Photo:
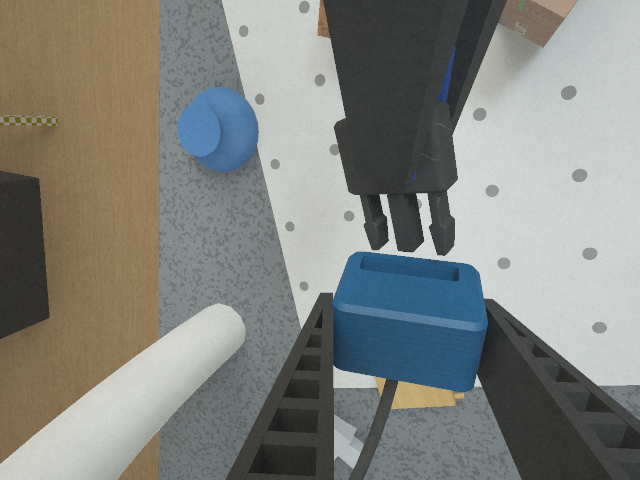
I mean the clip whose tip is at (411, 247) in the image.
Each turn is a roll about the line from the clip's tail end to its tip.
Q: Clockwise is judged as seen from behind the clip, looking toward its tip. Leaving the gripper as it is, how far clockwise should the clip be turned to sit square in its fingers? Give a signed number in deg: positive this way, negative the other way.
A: 1
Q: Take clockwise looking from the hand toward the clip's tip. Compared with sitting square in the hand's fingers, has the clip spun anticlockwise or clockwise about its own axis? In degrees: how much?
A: 1 degree anticlockwise
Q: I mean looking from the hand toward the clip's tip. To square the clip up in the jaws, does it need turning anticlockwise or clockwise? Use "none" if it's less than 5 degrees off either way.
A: none
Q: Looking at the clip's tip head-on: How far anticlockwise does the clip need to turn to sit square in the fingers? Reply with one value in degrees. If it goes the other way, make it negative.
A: 1
